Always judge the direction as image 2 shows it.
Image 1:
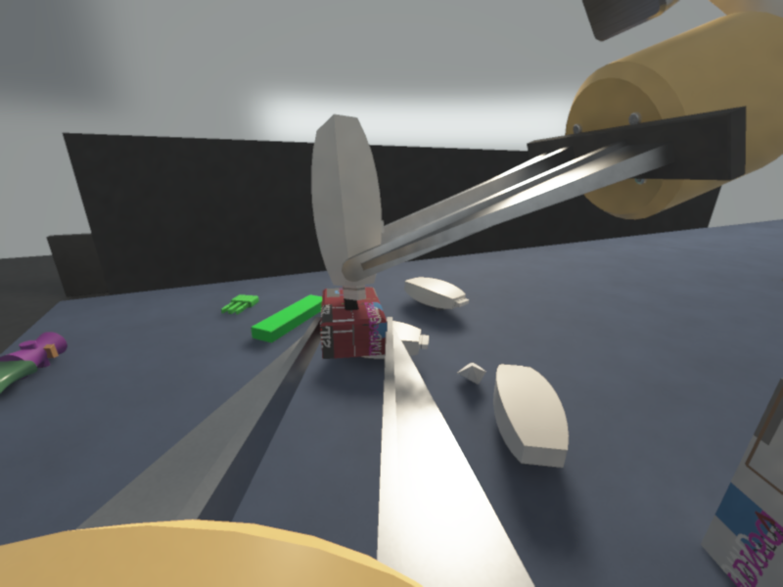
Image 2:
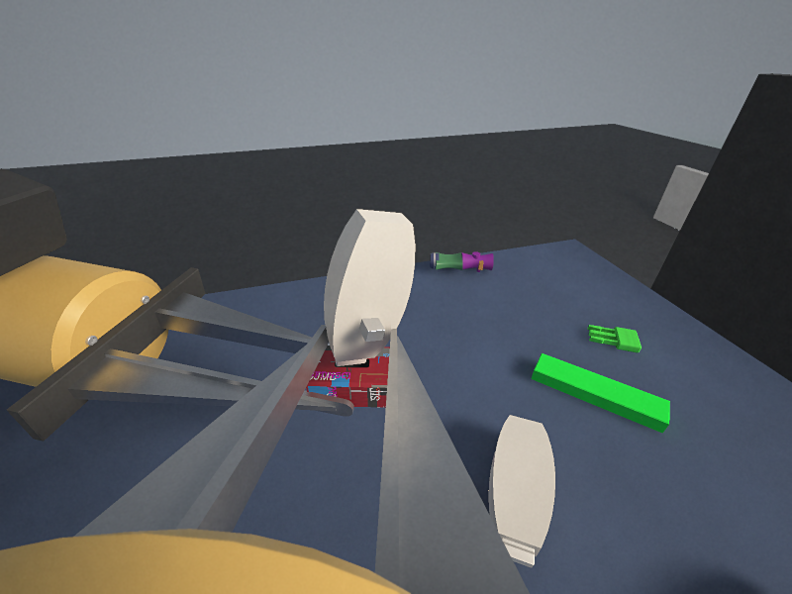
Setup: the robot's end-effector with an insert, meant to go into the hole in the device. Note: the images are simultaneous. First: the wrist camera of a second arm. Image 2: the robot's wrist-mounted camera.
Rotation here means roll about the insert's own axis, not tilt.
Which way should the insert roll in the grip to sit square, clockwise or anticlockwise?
Clockwise
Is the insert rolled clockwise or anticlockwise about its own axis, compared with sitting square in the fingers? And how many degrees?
Anticlockwise, 24°
